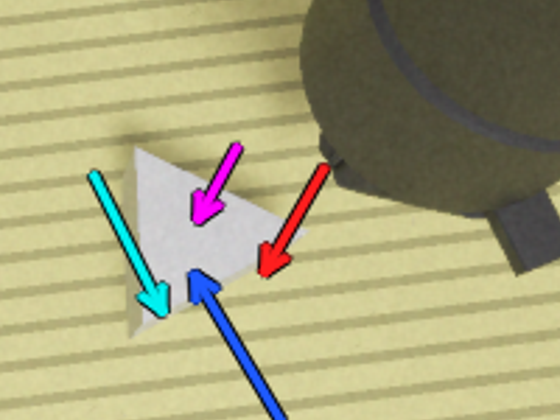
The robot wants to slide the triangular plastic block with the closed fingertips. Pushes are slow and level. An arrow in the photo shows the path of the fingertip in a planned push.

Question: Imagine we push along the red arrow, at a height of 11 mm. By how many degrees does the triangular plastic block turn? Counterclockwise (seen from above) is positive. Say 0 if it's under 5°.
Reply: -28
